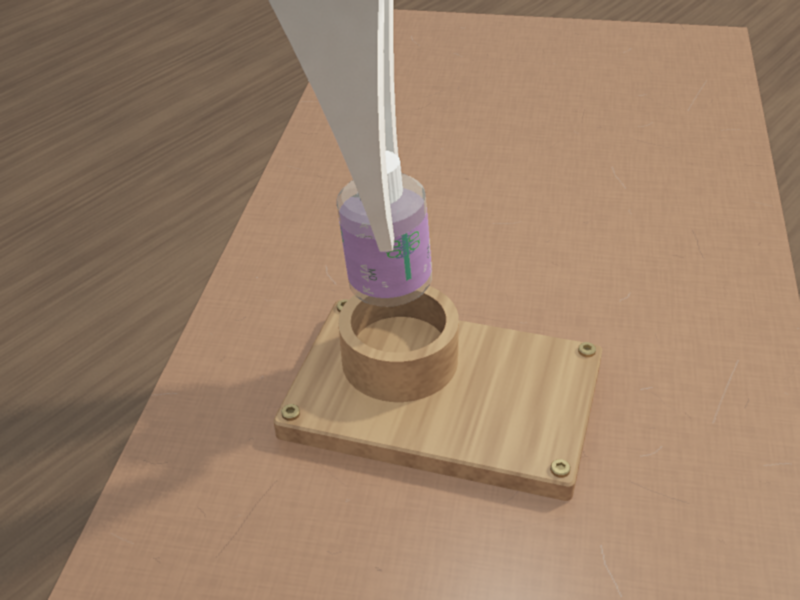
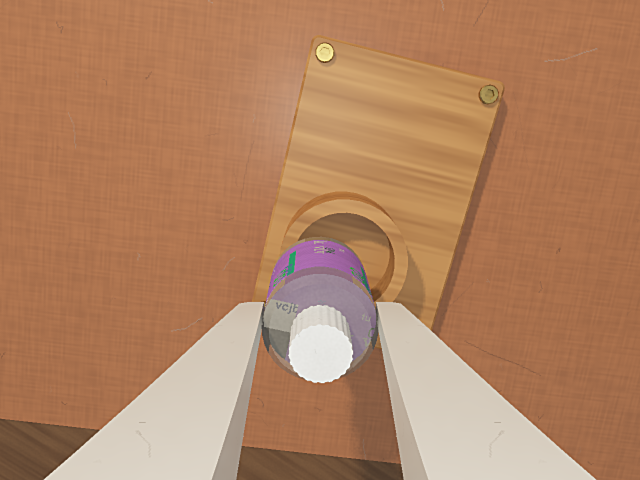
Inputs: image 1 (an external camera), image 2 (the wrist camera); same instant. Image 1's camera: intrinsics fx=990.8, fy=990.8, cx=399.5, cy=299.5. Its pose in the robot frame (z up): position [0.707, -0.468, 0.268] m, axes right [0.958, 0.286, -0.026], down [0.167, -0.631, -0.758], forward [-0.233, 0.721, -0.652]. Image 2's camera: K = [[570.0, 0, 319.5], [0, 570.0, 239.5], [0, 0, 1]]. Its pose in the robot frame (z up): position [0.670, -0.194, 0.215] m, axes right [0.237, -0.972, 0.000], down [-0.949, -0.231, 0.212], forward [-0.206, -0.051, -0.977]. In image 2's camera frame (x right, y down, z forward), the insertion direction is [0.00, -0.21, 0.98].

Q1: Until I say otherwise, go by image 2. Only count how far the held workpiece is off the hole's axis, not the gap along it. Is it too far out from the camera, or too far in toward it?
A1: Too far out from the camera, 2.3 mm.
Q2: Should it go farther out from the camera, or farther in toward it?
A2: Farther in toward the camera, 2.3 mm.
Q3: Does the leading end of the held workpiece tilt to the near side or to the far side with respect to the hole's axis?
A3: Near side
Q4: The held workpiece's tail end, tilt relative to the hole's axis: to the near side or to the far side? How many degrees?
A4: 3° to the far side
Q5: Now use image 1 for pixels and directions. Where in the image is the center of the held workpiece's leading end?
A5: (390, 282)
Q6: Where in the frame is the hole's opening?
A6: (398, 319)
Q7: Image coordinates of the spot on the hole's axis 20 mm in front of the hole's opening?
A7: (396, 276)
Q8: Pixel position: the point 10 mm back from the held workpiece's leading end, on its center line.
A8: (388, 261)
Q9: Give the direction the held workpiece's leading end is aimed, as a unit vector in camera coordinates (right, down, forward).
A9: [0.08, 0.75, 0.66]
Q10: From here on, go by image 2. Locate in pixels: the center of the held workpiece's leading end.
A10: (318, 280)
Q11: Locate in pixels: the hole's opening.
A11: (343, 263)
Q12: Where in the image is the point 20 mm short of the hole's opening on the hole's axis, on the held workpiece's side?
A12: (346, 279)
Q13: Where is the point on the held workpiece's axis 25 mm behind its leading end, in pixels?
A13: (319, 310)
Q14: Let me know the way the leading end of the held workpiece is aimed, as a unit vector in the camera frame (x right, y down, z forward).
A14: [-0.01, -0.27, 0.96]
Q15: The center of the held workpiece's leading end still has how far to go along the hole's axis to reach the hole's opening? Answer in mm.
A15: 10.4 mm
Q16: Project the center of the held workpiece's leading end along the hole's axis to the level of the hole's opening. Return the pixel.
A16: (318, 271)
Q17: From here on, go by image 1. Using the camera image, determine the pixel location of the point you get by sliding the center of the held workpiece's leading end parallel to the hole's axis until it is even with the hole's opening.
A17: (391, 304)
